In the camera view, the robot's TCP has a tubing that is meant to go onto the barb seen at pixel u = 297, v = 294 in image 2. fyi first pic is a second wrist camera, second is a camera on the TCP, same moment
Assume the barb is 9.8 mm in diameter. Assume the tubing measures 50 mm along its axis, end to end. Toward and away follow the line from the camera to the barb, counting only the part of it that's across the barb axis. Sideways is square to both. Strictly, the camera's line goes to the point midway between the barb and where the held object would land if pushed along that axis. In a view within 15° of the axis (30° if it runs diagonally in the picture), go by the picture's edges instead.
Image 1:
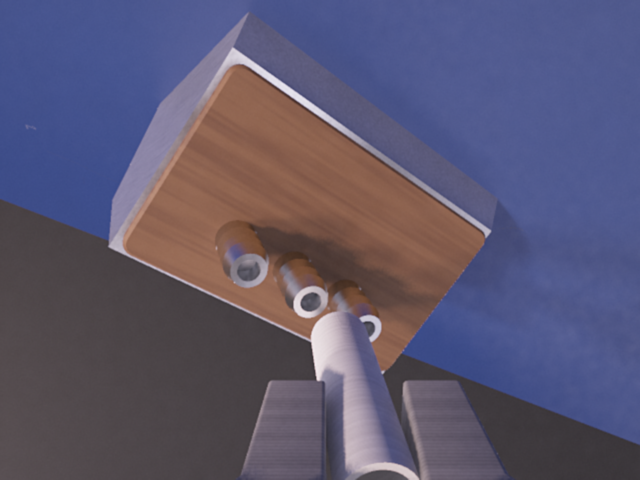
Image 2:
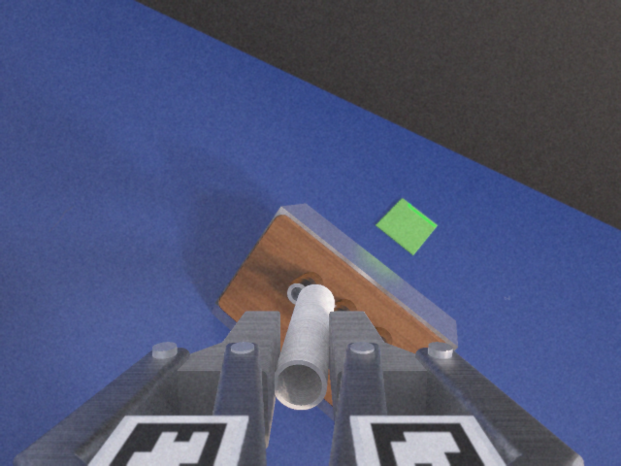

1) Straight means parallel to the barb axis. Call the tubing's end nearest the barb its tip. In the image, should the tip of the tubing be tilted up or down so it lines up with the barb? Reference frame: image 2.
down

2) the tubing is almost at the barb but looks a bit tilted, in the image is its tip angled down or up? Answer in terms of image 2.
its tip is angled up.

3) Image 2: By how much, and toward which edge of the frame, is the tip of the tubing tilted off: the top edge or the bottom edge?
7° toward the top edge

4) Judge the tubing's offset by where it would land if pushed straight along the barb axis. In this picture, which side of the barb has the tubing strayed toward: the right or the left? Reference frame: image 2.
It has strayed toward the right.

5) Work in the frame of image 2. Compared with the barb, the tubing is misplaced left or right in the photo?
Right

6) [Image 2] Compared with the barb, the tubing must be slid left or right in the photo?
Left

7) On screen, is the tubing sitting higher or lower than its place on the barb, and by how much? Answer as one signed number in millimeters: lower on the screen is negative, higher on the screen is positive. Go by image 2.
-1 mm

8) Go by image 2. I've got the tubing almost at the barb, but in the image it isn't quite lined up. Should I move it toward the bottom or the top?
top

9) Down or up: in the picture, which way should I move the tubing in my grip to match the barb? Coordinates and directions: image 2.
up

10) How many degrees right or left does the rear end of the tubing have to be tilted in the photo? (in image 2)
12° left.
